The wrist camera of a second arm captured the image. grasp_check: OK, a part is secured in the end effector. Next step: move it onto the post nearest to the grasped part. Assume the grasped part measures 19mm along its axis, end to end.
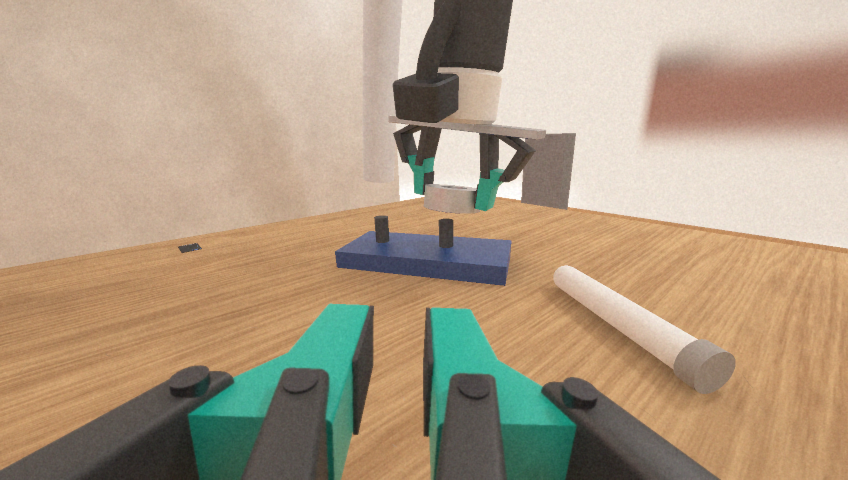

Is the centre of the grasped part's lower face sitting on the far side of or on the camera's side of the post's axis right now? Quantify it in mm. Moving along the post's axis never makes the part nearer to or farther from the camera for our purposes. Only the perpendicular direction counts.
Can't tell exactly from this view: somewhere between 7.0 mm to the camera's side and 9.0 mm to the far side. I'd look again from closer, or from another side.
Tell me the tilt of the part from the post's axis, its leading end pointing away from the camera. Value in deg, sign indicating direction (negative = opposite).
-4
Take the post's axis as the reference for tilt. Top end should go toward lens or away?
toward
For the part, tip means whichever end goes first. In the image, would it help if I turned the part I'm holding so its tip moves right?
Yes
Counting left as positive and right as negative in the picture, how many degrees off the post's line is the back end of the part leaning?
-6°
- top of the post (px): (446, 220)
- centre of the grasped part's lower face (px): (451, 208)
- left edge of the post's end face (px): (438, 220)
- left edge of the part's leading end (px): (423, 206)
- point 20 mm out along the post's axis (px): (445, 198)
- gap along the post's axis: 11.5 mm
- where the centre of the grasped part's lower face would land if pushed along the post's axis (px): (451, 221)
